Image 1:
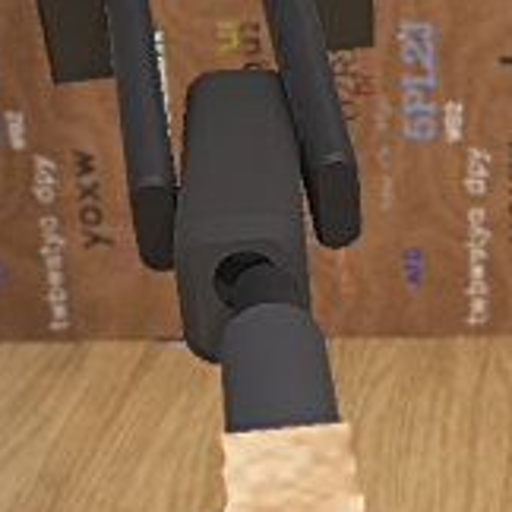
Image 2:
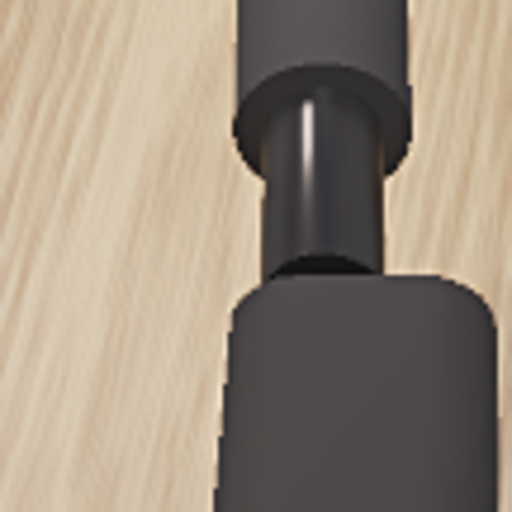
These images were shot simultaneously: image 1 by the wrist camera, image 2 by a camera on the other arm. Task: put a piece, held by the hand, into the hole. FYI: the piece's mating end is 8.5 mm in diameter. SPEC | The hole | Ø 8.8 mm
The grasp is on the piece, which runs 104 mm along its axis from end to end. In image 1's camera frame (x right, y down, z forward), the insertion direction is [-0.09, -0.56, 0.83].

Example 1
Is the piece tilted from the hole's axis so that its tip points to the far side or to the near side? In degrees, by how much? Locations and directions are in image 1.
1° to the far side
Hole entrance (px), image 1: (247, 282)
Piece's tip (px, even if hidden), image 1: (266, 293)
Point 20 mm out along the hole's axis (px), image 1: (247, 353)
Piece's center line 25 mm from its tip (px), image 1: (277, 385)
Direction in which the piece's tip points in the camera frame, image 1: [-0.13, -0.54, 0.83]
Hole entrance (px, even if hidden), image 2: (356, 338)
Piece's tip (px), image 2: (323, 296)
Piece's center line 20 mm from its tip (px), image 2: (322, 98)
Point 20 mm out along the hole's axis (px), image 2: (365, 135)
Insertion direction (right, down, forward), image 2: [-0.01, 0.77, -0.63]
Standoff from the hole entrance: 3.9 mm
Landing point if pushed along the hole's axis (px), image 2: (320, 338)
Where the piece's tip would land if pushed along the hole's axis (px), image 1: (265, 280)
